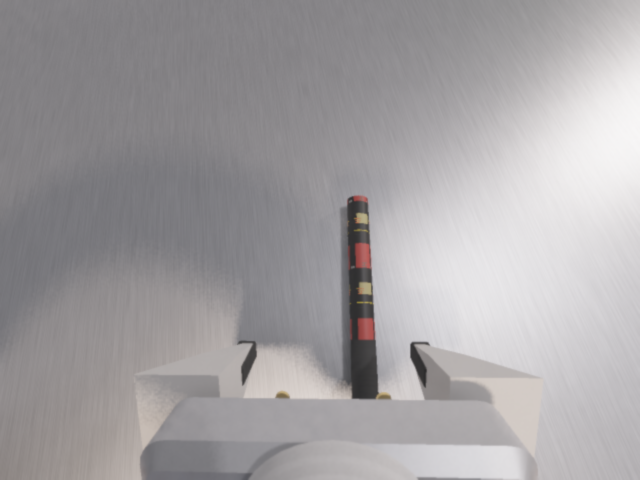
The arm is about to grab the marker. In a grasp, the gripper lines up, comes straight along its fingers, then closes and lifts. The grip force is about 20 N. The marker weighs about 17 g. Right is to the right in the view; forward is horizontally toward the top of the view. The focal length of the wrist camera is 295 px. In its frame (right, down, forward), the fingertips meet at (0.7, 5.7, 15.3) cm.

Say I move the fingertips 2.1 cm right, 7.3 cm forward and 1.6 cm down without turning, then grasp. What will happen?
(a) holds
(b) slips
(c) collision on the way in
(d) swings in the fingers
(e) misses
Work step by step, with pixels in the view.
Open fingertips: (302, 230) and (424, 229)
Their height above the table: 2.9 cm
Way in: clear.
Between the pads: nothing. They close 1.3 cm short of it.
Answer: e
